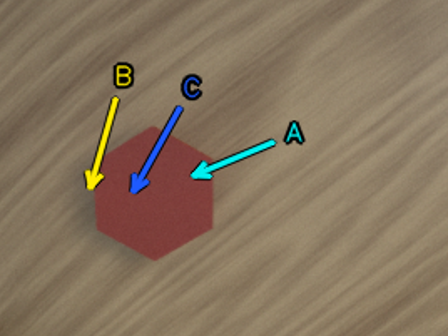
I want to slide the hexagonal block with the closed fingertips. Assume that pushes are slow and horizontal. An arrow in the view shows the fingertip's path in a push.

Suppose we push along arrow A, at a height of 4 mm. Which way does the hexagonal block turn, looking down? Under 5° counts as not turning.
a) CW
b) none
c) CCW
b
